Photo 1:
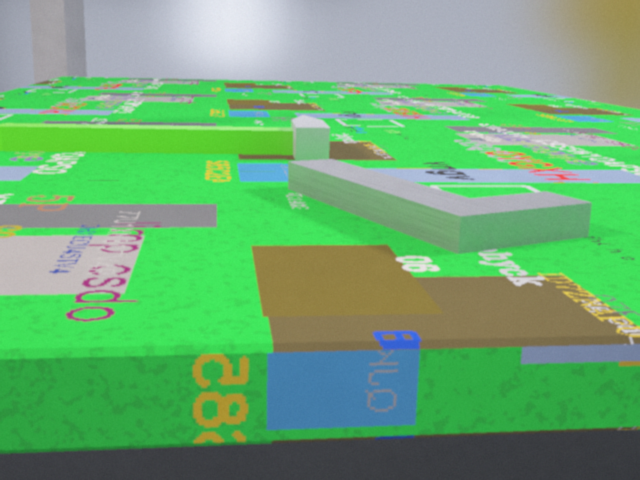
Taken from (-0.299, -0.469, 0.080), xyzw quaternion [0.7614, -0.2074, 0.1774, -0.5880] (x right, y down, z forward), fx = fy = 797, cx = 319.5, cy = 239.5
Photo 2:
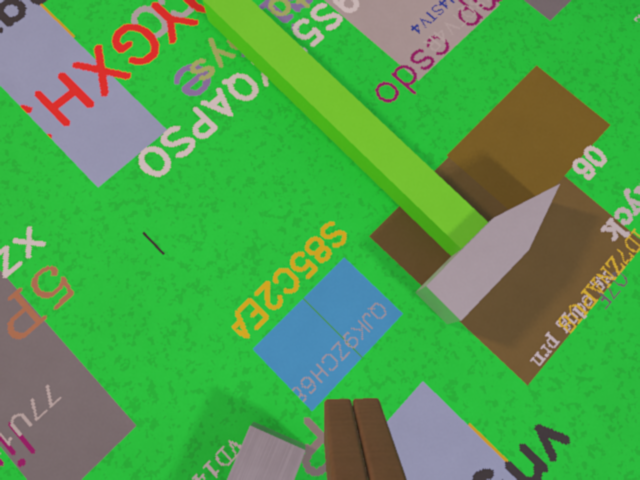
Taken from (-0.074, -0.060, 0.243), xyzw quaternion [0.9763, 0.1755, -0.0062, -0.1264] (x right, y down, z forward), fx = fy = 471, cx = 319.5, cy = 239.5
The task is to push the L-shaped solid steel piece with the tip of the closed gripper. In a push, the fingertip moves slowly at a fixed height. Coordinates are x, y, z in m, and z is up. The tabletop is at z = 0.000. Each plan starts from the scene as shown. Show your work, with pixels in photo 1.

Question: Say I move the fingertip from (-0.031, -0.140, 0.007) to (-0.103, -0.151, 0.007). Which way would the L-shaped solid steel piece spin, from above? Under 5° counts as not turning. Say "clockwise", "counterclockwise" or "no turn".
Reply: Center of mass: (415, 202)
Path: (420, 182) to (316, 196)
Looking along the push, its line passes 0.037 m right of the center of mass.
Pushing on the right turns it counterclockwise.
Answer: counterclockwise

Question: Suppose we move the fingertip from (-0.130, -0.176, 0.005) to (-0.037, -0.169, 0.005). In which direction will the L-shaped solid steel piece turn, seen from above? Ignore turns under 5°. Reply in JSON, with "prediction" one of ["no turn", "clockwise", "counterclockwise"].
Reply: Center of mass: (415, 202)
Path: (293, 216) to (446, 196)
Looking along the push, its line passes 0.012 m left of the center of mass.
Pushing on the left turns it clockwise.
Answer: {"prediction": "clockwise"}

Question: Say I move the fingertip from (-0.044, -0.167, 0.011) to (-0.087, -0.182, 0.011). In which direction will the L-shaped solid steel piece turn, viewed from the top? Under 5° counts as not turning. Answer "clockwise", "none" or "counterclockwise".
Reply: Center of mass: (415, 202)
Path: (433, 185) to (382, 197)
Looking along the push, its line passes 0.008 m right of the center of mass.
Pushing on the right turns it counterclockwise.
Answer: counterclockwise

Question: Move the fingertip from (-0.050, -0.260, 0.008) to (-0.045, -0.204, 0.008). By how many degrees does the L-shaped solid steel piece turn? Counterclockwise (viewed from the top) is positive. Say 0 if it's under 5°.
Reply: Center of mass: (415, 202)
Path: (572, 232) to (484, 205)
Looking along the push, its line passes 0.026 m right of the center of mass.
Pushing on the right turns it counterclockwise.
Answer: 15
